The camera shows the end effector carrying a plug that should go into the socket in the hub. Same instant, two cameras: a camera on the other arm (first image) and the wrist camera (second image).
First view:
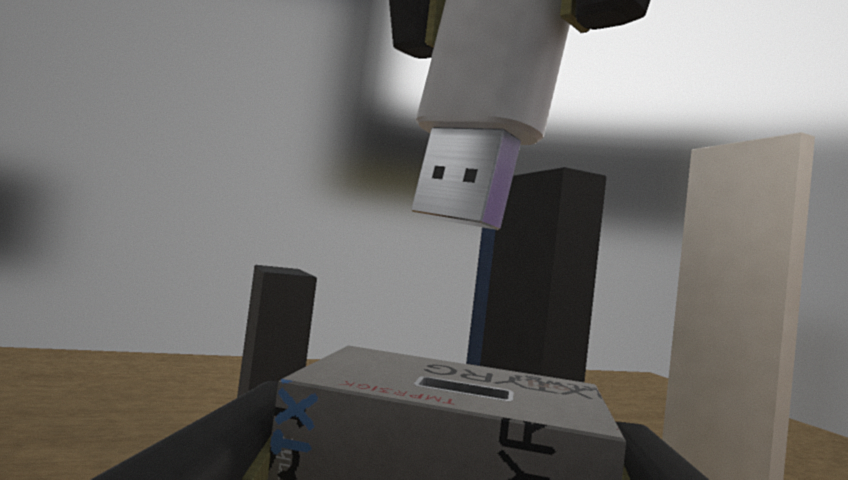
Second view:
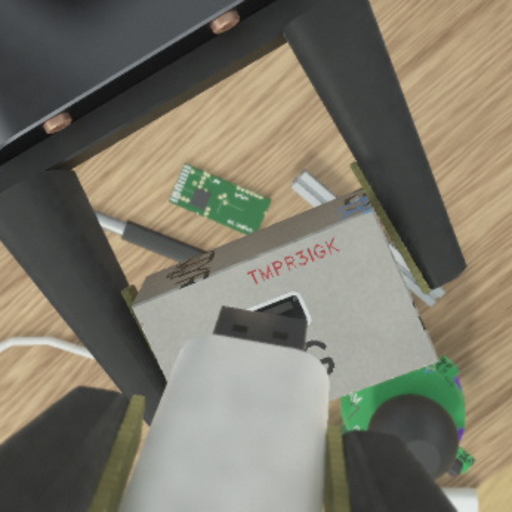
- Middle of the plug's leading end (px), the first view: (453, 220)
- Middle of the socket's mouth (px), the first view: (464, 388)
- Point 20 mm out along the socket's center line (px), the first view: (480, 249)
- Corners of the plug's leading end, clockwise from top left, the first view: (409, 211), (481, 222), (500, 230), (430, 218)
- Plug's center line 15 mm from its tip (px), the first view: (480, 111)
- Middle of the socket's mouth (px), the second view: (267, 321)
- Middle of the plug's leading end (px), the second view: (262, 326)
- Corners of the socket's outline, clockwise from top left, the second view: (226, 321), (296, 293), (308, 321), (239, 348)
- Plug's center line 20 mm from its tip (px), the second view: (244, 410)
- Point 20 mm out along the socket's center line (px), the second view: (264, 374)
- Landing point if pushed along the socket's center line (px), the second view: (266, 272)
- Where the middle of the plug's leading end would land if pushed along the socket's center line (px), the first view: (432, 398)
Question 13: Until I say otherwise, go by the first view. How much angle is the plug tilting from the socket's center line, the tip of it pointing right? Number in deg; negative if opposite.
-7.0
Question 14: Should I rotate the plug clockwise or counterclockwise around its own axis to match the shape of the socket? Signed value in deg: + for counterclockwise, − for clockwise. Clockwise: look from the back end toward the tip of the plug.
30.7
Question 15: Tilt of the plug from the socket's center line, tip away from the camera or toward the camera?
Toward
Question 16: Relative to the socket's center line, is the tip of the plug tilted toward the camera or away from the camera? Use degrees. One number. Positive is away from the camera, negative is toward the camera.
-3.0
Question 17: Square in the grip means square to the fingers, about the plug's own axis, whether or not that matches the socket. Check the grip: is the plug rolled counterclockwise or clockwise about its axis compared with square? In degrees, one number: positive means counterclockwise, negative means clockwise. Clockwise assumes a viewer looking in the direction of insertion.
0.2
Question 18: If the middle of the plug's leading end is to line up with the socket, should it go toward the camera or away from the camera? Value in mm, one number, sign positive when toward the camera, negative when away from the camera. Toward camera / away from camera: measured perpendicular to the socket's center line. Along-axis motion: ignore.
-7.4
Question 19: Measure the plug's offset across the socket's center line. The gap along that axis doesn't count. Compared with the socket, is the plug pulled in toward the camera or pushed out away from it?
Pulled in
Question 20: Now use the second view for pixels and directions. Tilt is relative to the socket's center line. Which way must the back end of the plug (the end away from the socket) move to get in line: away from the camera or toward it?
Toward it
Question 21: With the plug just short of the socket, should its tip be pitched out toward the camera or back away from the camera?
Back away from the camera
